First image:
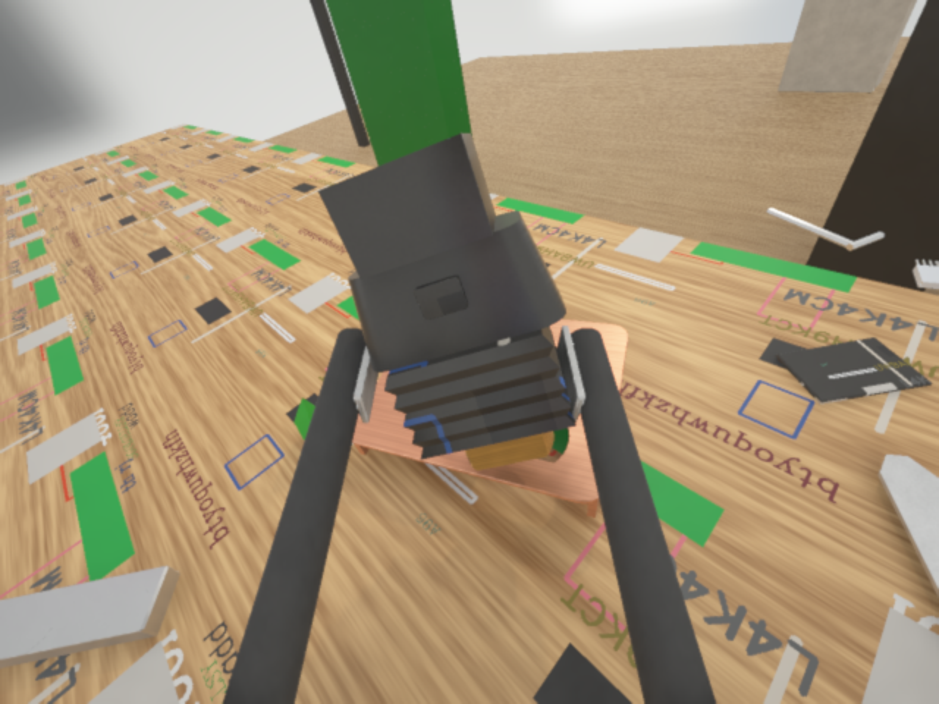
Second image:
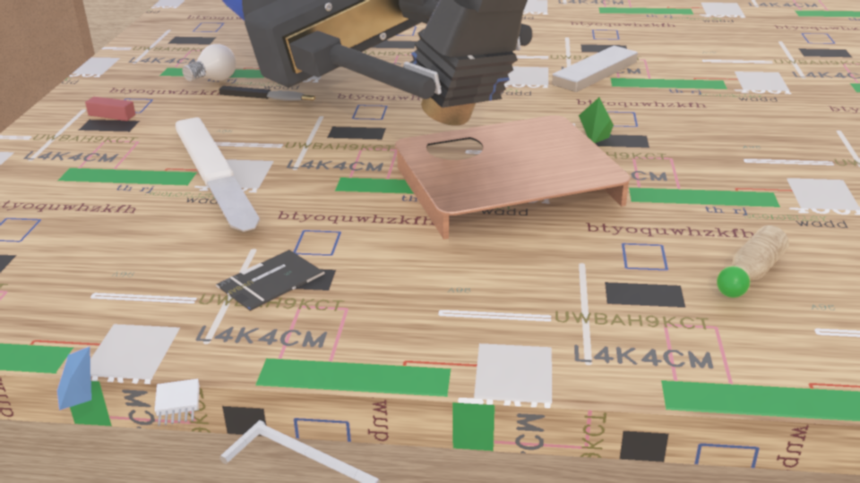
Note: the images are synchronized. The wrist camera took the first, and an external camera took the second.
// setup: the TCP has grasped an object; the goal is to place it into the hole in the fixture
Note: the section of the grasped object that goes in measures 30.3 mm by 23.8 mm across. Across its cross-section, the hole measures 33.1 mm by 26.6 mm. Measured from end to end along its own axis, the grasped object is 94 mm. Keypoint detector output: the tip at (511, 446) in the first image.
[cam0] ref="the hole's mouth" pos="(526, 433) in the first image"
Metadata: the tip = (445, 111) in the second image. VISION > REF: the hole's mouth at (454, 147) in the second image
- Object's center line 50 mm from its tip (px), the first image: (462, 318)
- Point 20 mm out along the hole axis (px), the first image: (522, 401)
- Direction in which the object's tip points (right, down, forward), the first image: [0.33, 0.84, 0.42]
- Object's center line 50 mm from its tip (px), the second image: (472, 35)
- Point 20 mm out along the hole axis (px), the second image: (454, 115)
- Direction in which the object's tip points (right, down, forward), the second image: [-0.29, 0.75, 0.60]
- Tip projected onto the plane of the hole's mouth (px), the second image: (445, 135)
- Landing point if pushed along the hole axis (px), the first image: (515, 469)
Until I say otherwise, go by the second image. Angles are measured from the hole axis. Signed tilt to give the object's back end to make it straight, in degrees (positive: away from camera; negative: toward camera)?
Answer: +6°
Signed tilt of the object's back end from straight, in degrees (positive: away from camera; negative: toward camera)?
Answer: -6°
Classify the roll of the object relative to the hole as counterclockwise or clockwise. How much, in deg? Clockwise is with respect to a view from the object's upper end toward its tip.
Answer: Counterclockwise, 21 degrees
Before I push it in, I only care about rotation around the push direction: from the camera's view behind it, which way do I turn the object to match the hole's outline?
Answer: Clockwise
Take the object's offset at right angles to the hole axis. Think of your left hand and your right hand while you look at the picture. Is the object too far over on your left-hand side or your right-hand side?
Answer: It's too far over on the left-hand side.
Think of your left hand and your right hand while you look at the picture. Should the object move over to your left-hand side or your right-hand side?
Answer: It should move over to the right-hand side.
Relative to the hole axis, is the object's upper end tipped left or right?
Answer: Right
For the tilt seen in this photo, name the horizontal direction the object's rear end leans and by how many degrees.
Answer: Right, 18°
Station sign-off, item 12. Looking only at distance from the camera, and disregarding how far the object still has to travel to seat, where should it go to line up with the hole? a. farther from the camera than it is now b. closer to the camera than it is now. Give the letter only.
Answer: b
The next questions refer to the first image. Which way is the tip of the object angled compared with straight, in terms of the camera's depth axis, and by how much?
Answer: Toward the camera, 17°
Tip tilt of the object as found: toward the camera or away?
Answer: As found, the tip is tilted 17° toward the camera.
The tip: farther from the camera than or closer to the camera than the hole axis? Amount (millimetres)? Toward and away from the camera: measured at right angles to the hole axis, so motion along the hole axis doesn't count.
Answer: Closer, 15.2 mm
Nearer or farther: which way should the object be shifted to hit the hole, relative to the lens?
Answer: Farther
